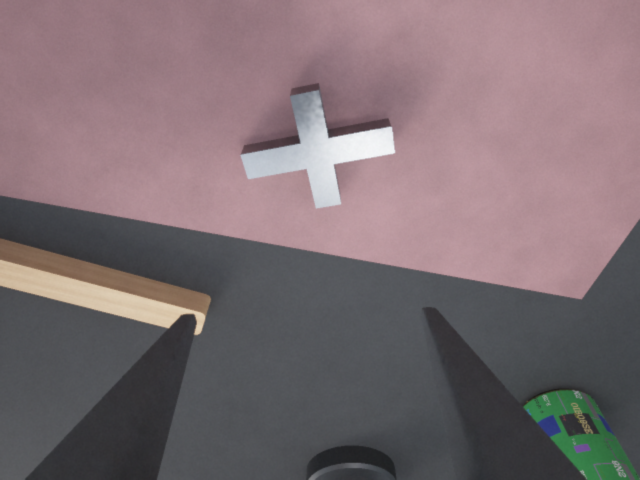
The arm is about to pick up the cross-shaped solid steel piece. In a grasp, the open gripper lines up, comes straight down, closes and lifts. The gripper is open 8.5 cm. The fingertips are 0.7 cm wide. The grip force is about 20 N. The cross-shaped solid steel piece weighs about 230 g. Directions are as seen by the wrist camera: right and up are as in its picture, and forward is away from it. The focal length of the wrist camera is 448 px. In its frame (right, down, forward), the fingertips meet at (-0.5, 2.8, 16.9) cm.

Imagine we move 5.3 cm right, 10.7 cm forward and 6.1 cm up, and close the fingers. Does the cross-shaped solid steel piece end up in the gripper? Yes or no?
No

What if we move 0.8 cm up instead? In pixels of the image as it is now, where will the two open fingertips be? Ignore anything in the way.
(196, 296) and (421, 289)

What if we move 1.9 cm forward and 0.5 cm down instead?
(208, 322) and (411, 317)

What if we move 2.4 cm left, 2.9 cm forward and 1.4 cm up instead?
(161, 274) and (352, 269)

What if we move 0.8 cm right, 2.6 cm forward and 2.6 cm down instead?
(230, 368) and (426, 363)

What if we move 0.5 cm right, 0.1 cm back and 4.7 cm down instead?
(208, 443) and (435, 439)

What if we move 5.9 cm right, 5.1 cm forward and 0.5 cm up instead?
(344, 291) and (519, 286)
